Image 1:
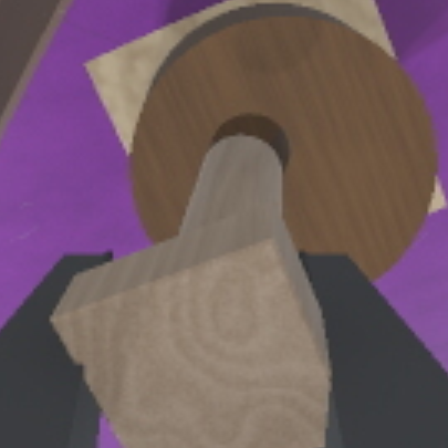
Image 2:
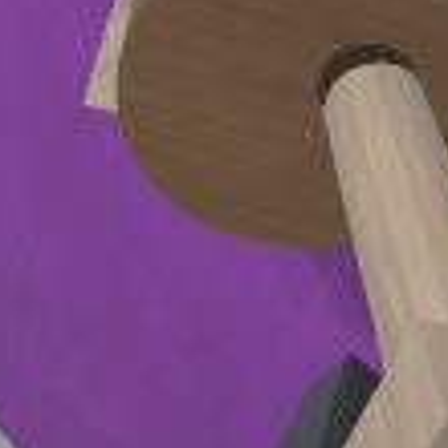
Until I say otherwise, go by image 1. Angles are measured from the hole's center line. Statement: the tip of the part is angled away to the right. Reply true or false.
true
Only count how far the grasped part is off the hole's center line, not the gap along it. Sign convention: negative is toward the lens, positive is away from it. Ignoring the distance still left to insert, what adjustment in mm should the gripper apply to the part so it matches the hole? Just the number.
-1.5
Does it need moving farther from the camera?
No.
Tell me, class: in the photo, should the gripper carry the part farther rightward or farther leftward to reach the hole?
It should carry it farther rightward.
